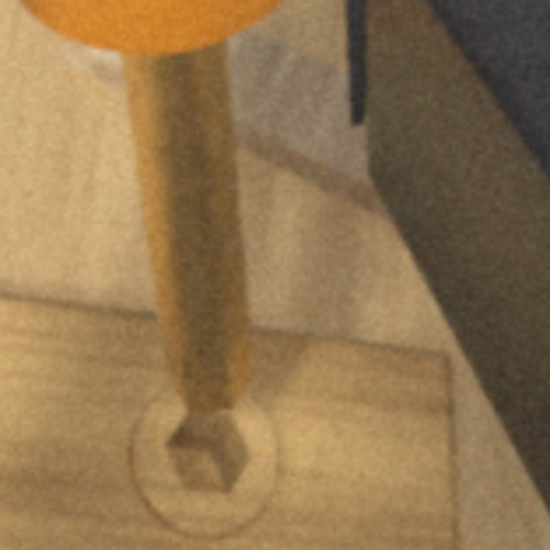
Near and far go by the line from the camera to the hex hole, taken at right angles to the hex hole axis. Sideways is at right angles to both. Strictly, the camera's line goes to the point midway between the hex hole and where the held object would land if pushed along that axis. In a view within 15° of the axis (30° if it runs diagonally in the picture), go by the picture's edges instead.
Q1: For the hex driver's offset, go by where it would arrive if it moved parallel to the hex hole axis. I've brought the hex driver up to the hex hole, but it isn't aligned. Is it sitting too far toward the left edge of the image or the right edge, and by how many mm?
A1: The left edge, 3.0 mm
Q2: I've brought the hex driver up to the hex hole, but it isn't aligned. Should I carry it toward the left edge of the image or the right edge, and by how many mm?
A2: The right edge, 3.0 mm
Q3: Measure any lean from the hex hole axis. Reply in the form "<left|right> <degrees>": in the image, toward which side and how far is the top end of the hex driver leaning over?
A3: left 16
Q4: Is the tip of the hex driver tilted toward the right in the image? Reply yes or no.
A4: yes
